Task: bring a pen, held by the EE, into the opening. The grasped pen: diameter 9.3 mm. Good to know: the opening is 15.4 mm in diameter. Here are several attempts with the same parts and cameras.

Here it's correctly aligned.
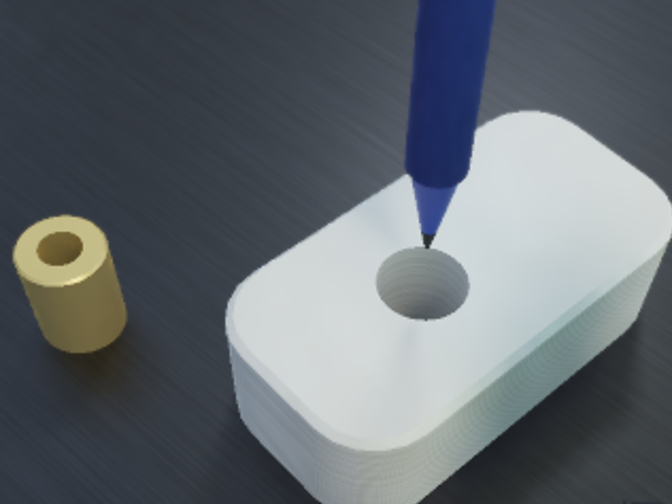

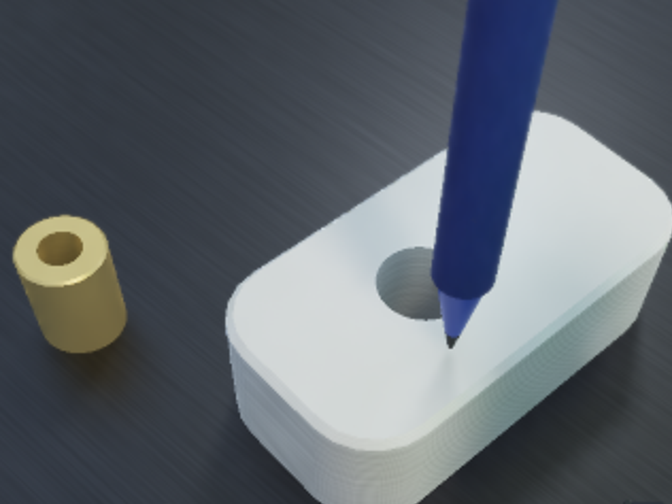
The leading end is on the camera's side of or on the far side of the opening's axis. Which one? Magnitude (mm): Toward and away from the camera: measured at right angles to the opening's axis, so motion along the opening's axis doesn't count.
camera's side, 12.6 mm

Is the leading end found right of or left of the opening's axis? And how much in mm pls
right, 5.9 mm

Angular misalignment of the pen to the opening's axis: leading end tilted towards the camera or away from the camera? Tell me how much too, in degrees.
towards, 1°

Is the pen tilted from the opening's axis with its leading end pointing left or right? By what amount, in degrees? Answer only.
0°
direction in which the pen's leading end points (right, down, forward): [-0.06, 0.54, 0.84]

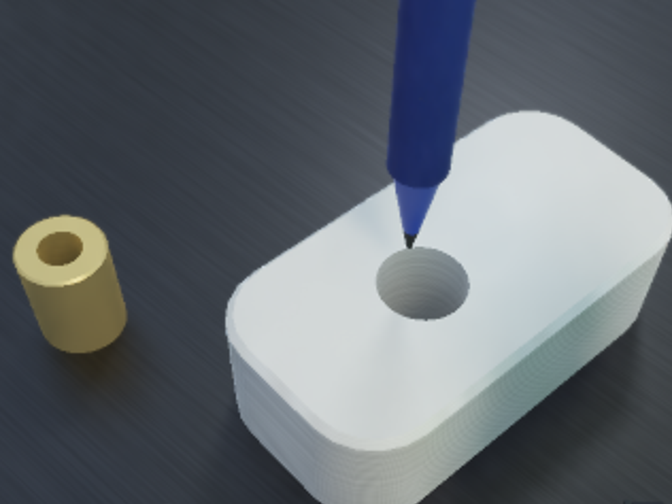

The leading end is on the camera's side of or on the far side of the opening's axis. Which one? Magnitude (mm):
far side, 1.3 mm

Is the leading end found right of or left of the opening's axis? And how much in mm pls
left, 2.8 mm

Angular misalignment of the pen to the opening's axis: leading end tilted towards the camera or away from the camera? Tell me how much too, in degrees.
towards, 1°

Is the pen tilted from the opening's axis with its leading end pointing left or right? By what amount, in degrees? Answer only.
left, 1°
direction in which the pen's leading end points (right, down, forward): [-0.06, 0.54, 0.84]

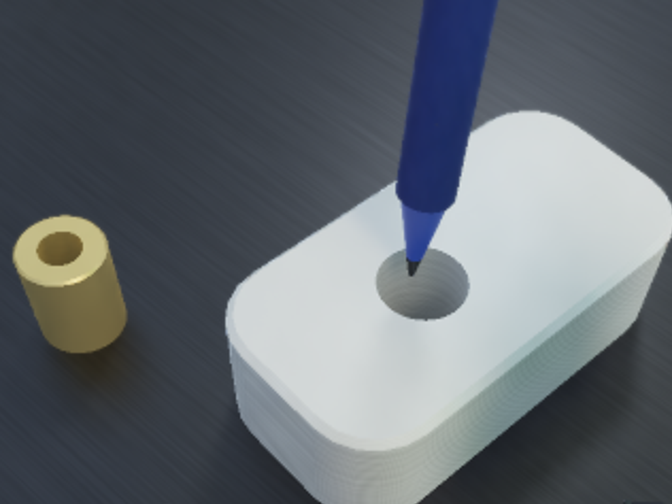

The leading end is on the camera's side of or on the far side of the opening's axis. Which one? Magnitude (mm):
far side, 1.2 mm

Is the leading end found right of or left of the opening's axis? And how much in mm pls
left, 2.0 mm

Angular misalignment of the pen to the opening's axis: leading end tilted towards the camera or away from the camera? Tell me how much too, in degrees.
towards, 6°

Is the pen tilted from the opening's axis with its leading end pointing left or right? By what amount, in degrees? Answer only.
left, 3°
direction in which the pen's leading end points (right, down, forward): [-0.11, 0.61, 0.78]

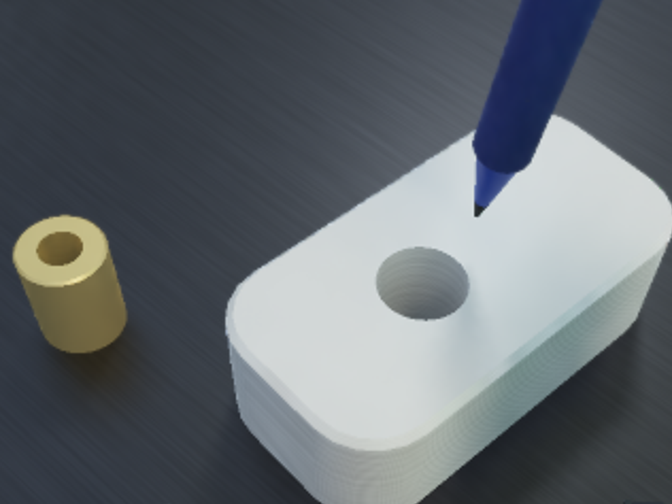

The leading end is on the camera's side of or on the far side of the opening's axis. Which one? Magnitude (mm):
far side, 10.4 mm

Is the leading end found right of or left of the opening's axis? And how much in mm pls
right, 7.1 mm

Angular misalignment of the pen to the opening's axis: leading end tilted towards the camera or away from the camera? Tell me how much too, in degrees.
away, 7°

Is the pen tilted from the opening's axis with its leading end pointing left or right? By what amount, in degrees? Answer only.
left, 7°
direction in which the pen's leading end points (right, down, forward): [-0.15, 0.40, 0.91]

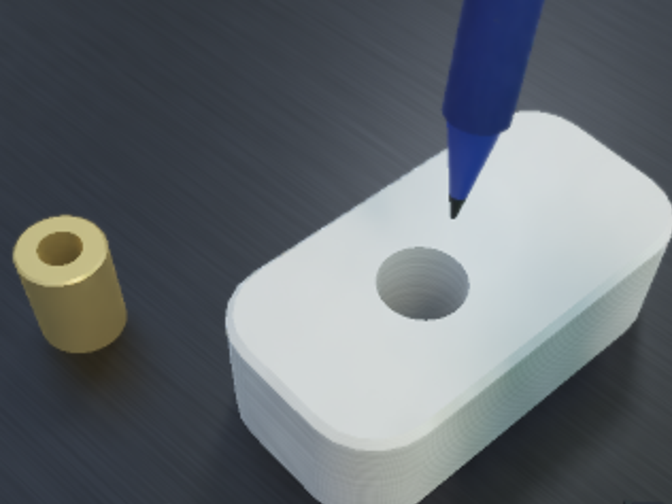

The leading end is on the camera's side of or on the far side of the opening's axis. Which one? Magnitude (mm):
camera's side, 5.0 mm

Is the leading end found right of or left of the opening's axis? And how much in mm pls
right, 3.3 mm

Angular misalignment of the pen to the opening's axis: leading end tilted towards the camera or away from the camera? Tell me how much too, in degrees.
towards, 7°

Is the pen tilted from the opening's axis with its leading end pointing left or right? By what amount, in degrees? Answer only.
left, 4°
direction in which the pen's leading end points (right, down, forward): [-0.13, 0.62, 0.77]

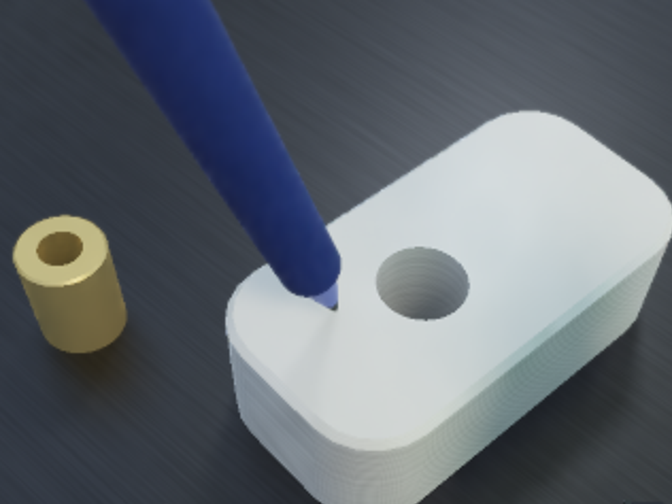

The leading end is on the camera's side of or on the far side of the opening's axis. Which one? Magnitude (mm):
camera's side, 6.8 mm

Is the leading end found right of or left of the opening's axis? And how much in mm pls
left, 13.8 mm

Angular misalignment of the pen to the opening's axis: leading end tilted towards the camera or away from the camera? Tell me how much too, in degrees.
away, 18°

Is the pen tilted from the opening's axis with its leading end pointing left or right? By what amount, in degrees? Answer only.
right, 11°
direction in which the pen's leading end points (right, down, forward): [0.16, 0.25, 0.96]

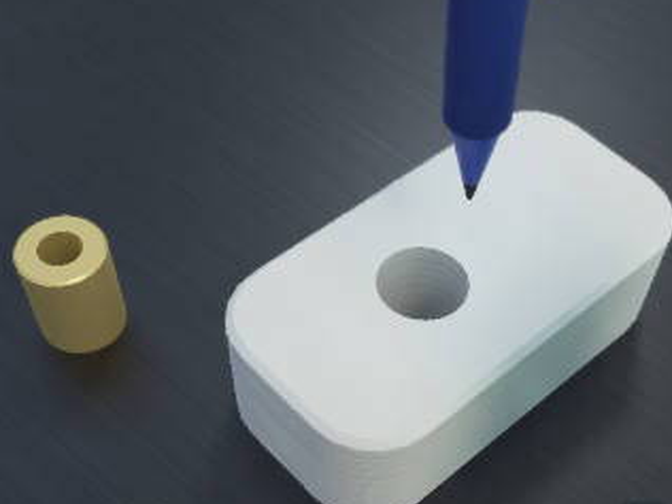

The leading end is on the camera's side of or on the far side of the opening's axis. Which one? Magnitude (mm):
camera's side, 0.1 mm

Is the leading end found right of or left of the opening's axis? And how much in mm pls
right, 5.3 mm

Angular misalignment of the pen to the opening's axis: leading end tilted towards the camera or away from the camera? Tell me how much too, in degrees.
away, 6°

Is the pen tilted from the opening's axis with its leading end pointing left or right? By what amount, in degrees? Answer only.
right, 3°
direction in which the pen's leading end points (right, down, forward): [0.01, 0.45, 0.90]
